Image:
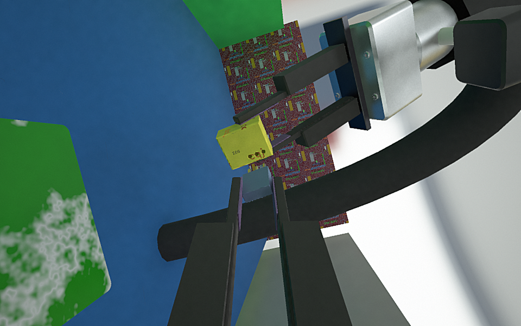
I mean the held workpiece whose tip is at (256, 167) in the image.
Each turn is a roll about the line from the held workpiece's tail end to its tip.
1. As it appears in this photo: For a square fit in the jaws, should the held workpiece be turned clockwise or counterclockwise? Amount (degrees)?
21° clockwise

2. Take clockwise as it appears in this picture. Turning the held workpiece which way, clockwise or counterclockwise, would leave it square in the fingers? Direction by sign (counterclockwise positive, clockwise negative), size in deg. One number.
-21
